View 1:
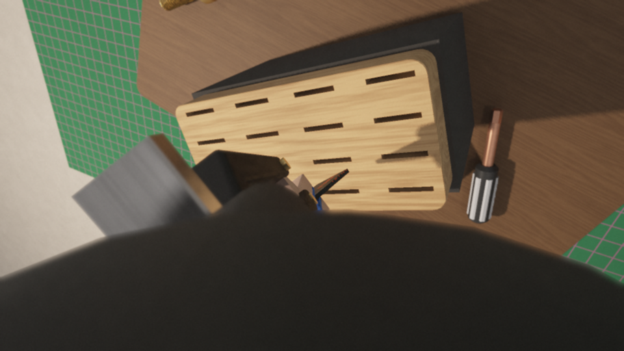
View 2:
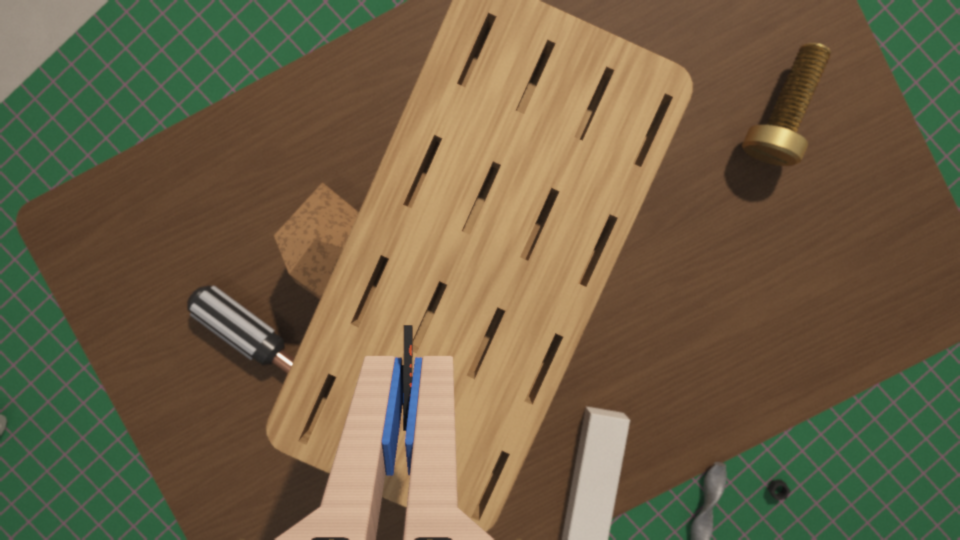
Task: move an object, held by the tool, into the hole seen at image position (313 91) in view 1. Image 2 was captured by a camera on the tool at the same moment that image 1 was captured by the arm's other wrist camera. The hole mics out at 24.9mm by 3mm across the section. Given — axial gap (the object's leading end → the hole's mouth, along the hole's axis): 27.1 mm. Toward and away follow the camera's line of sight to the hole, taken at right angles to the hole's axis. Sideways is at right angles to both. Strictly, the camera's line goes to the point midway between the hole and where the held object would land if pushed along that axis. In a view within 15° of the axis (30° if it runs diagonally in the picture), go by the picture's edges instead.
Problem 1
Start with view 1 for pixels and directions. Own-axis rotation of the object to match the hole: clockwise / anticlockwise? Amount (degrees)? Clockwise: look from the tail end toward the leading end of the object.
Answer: Clockwise, 24°
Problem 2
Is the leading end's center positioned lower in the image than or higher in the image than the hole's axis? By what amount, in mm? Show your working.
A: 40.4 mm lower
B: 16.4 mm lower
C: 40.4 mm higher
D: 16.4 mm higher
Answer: Leading end at (332, 178), hole at (313, 91)
Gap along the axis ≈ 27.1 mm
Pushed straight in, it lands at (350, 156)
Its miss has a component of 72.3 px toward the bottom of the picture
Scale that way ≈ 1.79 px/mm
Offset = 72.3 / 1.79 = 40.4 mm
Final answer: A
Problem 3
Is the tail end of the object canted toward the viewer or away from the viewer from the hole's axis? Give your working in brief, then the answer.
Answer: If it were straight, the object would be seen about 36° from end-on
It's seen about 43° from end-on
Its tail end leans 43 - 36 = 7° away from the viewer, so its leading end points toward the viewer
Final answer: Away
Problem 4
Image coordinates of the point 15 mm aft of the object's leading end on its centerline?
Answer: (316, 191)
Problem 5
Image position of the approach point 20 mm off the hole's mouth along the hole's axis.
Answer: (297, 102)
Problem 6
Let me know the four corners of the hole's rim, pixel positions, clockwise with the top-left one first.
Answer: (293, 92), (333, 85), (334, 90), (294, 97)
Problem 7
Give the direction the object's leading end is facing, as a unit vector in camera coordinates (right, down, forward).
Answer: [0.58, -0.43, 0.69]
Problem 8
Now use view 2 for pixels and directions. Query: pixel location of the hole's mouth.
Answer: (543, 369)
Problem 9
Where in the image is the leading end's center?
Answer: (408, 370)
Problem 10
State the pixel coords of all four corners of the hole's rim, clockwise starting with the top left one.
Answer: (555, 332), (563, 336), (532, 405), (524, 401)
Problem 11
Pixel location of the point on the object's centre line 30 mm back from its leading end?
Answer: (407, 376)
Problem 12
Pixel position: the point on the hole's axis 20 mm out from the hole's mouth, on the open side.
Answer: (552, 382)
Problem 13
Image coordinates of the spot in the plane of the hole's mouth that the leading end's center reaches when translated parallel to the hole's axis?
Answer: (417, 353)
